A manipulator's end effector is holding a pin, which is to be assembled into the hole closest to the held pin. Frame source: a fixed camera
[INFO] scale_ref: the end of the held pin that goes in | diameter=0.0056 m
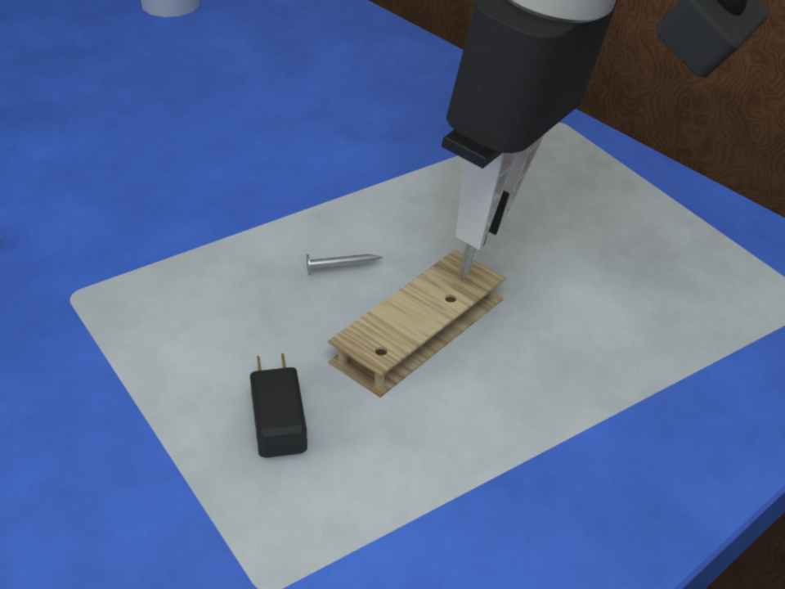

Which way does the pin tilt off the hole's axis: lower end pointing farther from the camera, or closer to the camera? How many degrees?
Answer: 0°
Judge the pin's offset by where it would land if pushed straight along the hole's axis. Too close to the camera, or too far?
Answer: Too far.
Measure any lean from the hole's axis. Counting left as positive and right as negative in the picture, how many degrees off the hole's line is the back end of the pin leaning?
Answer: -9°
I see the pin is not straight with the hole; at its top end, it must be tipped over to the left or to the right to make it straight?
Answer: It must be tipped to the left.
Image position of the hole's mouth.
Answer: [450, 298]
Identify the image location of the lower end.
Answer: [460, 280]
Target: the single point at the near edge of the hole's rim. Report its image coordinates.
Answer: [450, 302]
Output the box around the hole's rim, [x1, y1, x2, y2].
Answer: [444, 294, 456, 302]
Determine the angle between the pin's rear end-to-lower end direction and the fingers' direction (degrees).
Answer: 0
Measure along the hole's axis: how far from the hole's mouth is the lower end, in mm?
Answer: 9.8 mm
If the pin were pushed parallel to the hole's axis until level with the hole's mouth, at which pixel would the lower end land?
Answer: [459, 294]
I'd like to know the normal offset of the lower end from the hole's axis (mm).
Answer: 6.6
